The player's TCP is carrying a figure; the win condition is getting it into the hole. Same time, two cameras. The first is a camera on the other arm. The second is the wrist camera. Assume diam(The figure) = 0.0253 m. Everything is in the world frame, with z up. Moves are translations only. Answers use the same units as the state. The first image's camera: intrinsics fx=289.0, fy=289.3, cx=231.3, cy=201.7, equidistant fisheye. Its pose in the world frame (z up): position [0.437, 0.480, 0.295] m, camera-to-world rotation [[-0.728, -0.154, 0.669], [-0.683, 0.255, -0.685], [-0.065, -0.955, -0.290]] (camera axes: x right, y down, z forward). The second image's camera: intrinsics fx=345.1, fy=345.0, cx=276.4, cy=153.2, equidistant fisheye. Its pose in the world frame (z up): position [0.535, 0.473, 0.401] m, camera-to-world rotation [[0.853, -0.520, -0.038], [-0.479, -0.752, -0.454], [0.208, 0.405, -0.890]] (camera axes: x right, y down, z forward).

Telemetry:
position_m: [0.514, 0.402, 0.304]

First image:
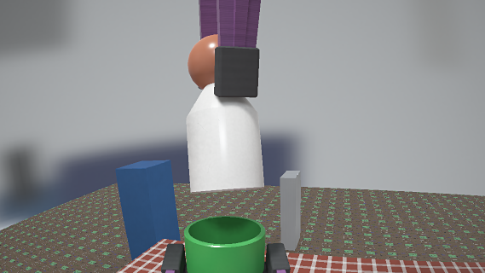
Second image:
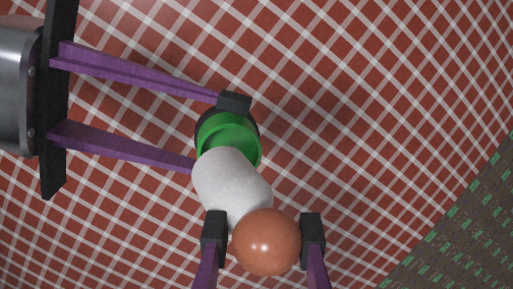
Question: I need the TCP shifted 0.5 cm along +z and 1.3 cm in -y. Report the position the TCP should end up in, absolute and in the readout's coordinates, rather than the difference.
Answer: [0.514, 0.389, 0.309]
